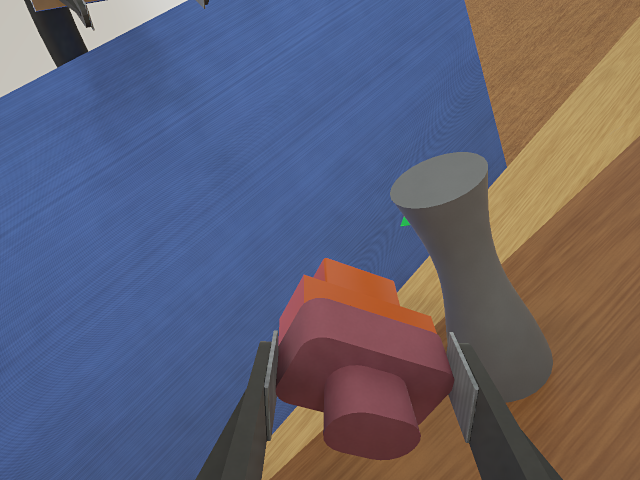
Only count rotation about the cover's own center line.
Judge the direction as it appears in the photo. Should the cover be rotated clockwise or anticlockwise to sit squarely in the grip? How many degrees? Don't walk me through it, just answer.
anticlockwise, 24 deg

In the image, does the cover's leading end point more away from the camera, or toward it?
away
